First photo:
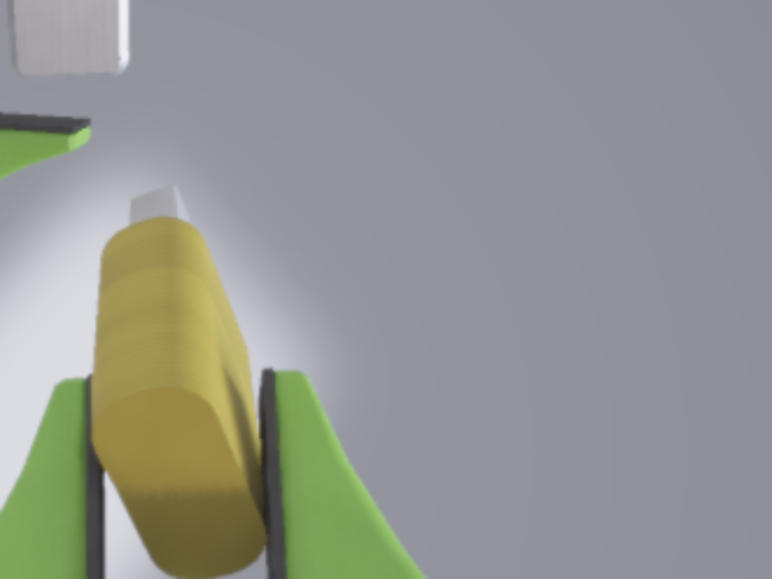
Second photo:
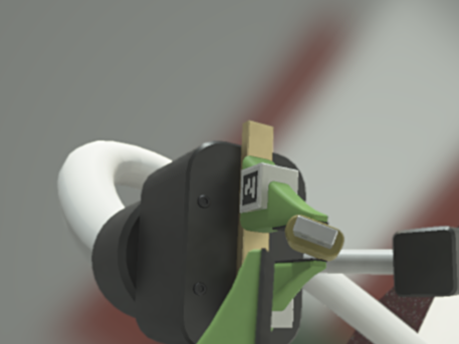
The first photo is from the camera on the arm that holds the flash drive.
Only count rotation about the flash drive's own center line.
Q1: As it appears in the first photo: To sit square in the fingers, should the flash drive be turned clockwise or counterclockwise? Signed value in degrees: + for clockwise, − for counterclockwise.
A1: 18
